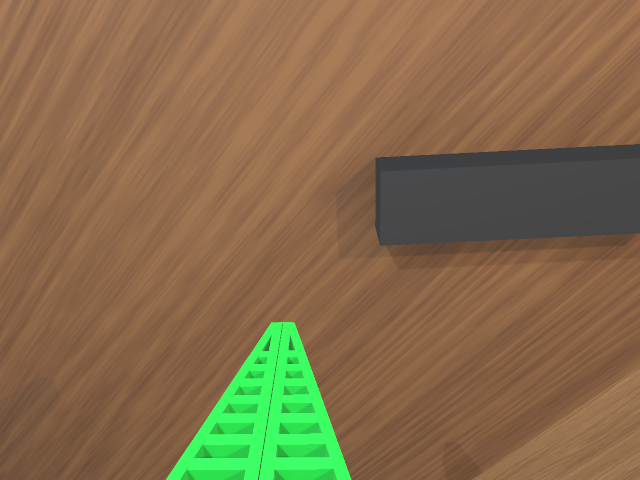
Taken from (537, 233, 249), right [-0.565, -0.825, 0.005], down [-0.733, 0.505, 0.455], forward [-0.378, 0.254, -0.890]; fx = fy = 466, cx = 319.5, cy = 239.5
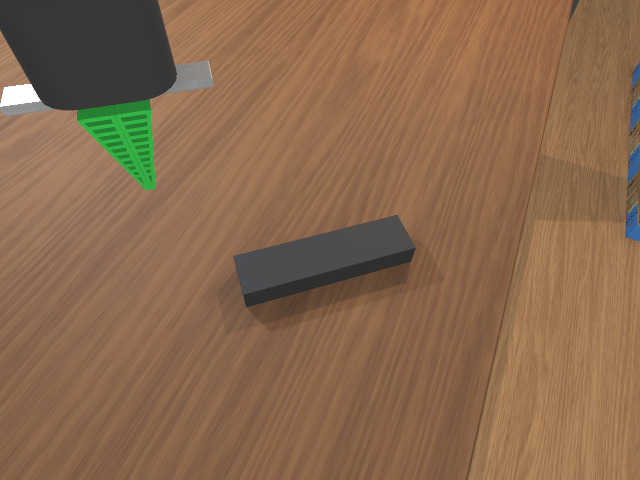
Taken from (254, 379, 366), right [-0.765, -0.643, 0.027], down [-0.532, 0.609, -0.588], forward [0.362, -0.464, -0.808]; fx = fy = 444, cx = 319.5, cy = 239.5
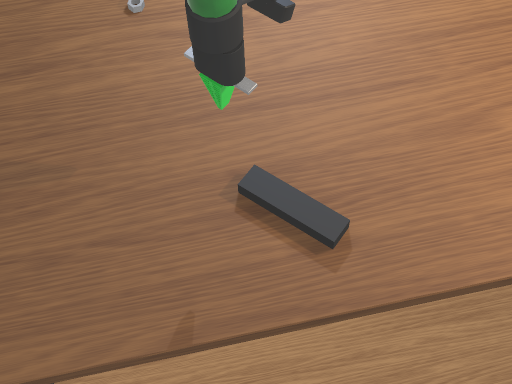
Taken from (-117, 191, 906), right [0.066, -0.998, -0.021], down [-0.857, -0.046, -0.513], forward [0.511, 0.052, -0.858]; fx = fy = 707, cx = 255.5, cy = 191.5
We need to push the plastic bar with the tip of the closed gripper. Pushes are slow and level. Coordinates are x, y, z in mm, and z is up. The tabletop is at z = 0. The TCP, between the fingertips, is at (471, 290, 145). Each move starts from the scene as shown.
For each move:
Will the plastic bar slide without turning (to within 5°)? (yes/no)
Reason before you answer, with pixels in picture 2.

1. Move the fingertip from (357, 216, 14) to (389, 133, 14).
Center of mass: (325, 258)
Path: (339, 298) to (365, 224)
Looking along the push, its line passes 26 mm right of the center of mass.
Pushing on the right turns it counterclockwise.
Answer: no

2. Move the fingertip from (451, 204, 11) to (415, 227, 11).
Center of mass: (325, 258)
Path: (272, 237) to (283, 272)
Looking along the push, its line passes 42 mm right of the center of mass.
Pushing on the right turns it counterclockwise.
Answer: no

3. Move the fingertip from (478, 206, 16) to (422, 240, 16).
Center of mass: (325, 258)
Path: (251, 220) to (267, 273)
Looking along the push, its line passes 57 mm right of the center of mass.
Pushing on the right turns it counterclockwise.
Answer: no

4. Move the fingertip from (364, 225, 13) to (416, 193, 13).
Center of mass: (325, 258)
Path: (326, 300) to (306, 247)
Looking along the push, its line passes 14 mm left of the center of mass.
Pushing on the left turns it clockwise.
Answer: no

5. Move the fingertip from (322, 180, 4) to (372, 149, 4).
Center of mass: (325, 258)
Path: (392, 299) to (368, 249)
Looking along the push, its line passes 47 mm right of the center of mass.
Pushing on the right turns it counterclockwise.
Answer: no

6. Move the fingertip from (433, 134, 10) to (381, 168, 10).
Center of mass: (325, 258)
Path: (331, 206) to (350, 253)
Looking along the push, its line passes 26 mm left of the center of mass.
Pushing on the left turns it clockwise.
Answer: no
